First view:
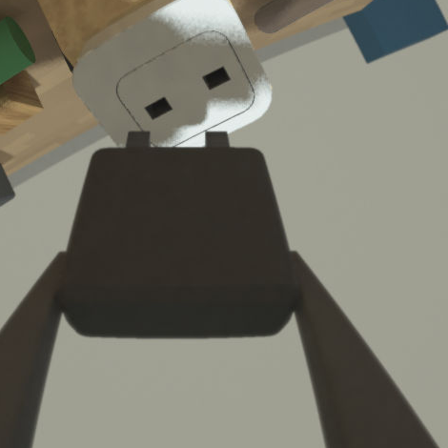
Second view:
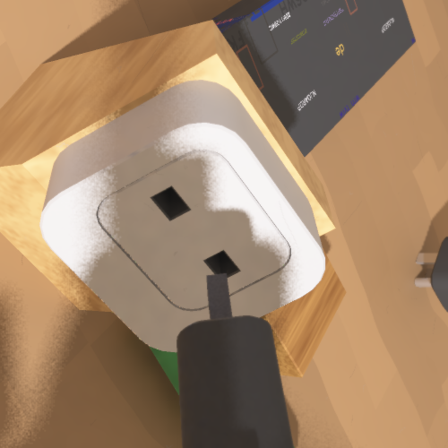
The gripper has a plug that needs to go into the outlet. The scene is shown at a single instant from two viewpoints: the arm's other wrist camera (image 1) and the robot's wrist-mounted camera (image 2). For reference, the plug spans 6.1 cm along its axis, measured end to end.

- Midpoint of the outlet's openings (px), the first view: [187, 93]
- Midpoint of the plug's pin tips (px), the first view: [177, 135]
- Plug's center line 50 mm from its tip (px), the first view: [178, 275]
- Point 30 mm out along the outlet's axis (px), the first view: [197, 139]
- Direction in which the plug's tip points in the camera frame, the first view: [-0.01, -0.70, 0.71]
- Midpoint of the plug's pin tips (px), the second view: [218, 320]
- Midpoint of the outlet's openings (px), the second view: [197, 235]
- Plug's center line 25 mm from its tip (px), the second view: [231, 430]
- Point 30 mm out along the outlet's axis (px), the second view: [202, 335]
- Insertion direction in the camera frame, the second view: [-0.11, -0.50, 0.86]
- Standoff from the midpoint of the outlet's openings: 22 mm
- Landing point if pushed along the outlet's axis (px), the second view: [213, 250]
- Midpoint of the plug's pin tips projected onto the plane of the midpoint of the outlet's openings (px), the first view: [172, 103]
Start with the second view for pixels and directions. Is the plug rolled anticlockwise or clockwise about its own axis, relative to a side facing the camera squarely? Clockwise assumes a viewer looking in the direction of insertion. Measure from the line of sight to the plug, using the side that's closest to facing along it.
Clockwise
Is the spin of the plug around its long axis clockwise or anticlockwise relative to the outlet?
Clockwise
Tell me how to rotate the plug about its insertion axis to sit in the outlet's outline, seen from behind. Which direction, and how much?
Counterclockwise, 29 degrees
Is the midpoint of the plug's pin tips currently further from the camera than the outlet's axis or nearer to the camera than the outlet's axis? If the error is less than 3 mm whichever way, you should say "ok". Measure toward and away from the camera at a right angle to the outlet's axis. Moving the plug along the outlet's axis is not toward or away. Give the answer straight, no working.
Further
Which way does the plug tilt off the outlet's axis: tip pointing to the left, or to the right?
Left
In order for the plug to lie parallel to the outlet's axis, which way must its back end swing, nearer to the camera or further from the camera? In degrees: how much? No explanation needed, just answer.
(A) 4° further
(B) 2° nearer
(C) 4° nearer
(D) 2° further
C
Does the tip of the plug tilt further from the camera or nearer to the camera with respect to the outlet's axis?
Nearer
